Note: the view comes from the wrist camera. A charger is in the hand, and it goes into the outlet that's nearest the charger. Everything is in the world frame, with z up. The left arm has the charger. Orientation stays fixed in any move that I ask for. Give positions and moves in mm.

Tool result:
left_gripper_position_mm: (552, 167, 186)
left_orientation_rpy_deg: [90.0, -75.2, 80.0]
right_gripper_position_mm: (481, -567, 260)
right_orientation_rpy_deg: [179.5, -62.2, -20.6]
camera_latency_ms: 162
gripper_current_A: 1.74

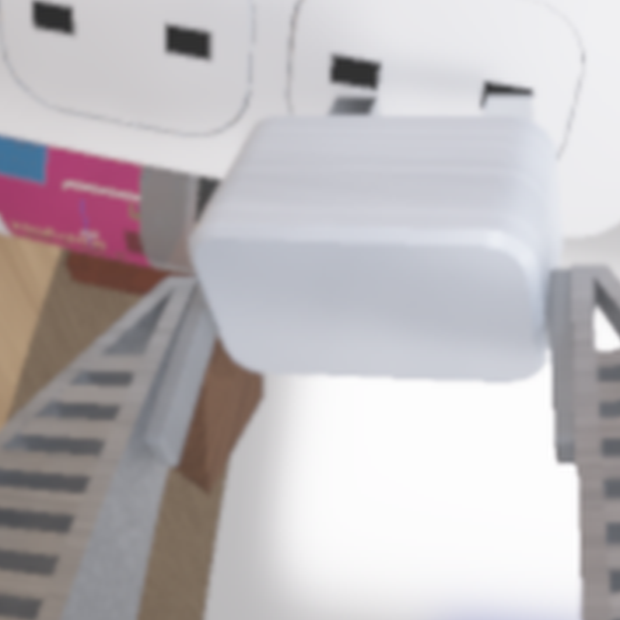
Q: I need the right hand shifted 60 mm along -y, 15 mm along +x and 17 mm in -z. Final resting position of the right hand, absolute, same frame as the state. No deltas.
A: (496, -627, 243)
